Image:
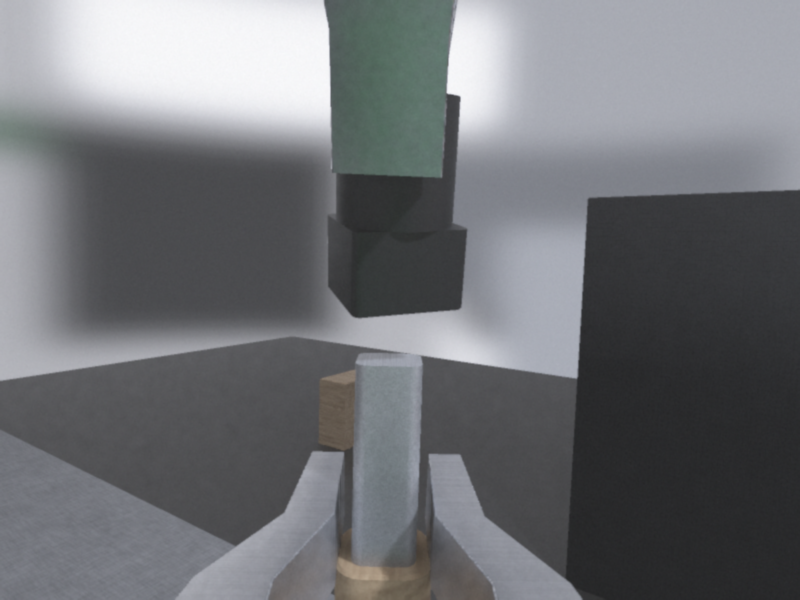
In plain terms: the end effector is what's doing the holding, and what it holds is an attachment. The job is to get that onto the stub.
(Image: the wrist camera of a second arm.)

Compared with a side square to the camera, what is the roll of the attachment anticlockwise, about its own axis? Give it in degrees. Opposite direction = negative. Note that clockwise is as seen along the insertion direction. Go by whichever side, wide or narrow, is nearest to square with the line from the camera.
20

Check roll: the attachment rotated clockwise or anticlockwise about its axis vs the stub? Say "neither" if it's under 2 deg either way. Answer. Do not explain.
anticlockwise

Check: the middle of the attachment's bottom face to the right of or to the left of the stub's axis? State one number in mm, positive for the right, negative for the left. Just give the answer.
0.1

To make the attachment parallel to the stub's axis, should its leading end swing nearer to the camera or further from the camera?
nearer

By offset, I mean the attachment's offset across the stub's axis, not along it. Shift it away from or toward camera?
Toward

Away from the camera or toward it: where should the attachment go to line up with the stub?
Toward it

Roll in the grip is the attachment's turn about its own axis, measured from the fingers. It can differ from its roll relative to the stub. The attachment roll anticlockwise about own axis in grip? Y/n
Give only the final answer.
yes

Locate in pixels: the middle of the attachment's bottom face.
(391, 297)

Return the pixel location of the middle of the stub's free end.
(389, 359)

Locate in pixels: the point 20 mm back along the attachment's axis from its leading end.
(394, 191)

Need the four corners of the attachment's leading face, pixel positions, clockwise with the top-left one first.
(326, 286), (421, 280), (464, 310), (353, 319)

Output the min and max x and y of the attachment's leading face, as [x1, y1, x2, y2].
[326, 280, 464, 319]

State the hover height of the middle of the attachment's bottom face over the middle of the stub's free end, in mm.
11.7 mm

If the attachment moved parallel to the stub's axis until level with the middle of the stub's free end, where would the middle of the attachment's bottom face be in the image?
(389, 357)

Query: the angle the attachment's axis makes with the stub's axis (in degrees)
13 deg
